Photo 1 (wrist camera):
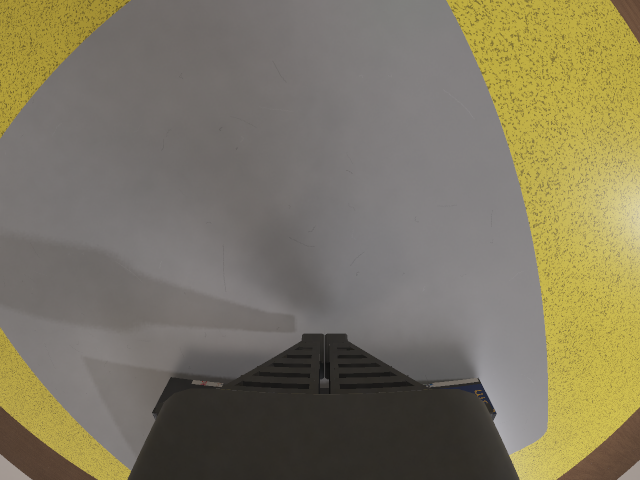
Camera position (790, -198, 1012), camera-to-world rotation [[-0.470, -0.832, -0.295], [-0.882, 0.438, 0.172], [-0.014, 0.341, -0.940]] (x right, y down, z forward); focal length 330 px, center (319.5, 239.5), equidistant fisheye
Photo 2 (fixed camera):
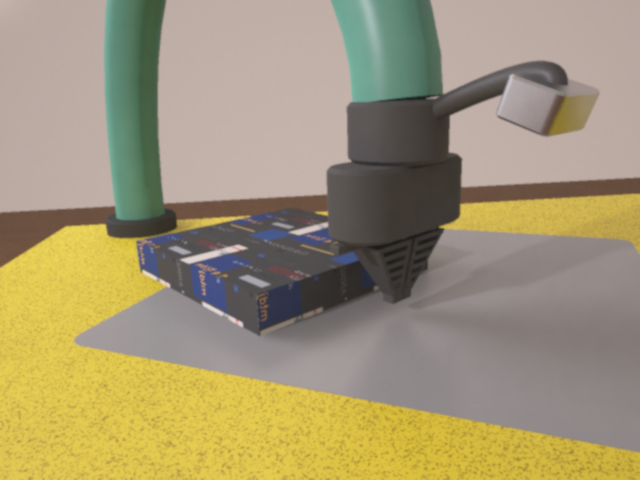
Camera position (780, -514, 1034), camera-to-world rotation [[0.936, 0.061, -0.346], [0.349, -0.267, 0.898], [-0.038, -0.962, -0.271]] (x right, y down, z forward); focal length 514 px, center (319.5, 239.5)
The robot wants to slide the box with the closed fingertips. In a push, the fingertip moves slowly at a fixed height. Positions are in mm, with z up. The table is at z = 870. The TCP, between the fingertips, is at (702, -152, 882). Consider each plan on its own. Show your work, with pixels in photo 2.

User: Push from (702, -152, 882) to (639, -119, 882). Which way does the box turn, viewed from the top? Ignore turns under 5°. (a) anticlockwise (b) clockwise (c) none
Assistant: Center of mass: (279, 254)
Path: (397, 298) to (333, 277)
The line of the push goes through the center of mass.
That leaves almost no lever to turn it.
Answer: c

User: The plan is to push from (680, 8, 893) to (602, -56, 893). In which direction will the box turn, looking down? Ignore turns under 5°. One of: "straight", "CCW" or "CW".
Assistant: Center of mass: (279, 254)
Path: (409, 231) to (319, 242)
Looking along the push, its line passes 1 mm right of the center of mass.
That leaves almost no lever to turn it.
Answer: straight

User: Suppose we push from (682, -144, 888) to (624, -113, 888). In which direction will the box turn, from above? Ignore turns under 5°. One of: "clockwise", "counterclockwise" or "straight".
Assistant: Center of mass: (279, 254)
Path: (374, 285) to (318, 267)
Looking along the push, its line passes 3 mm left of the center of mass.
That leaves almost no lever to turn it.
Answer: straight
